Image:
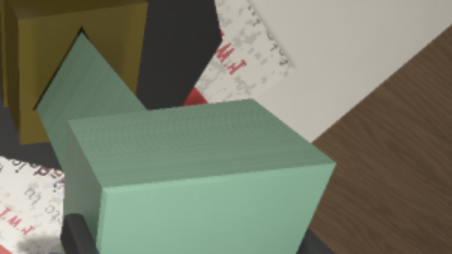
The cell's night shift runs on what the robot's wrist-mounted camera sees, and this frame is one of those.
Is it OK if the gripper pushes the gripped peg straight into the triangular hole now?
Yes. It's lined up and straight, so slide it straight in.
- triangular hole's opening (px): (78, 80)
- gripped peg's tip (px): (78, 81)
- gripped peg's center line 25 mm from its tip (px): (93, 103)
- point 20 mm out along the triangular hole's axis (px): (89, 97)
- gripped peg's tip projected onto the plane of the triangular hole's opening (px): (77, 79)
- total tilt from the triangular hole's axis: 0°
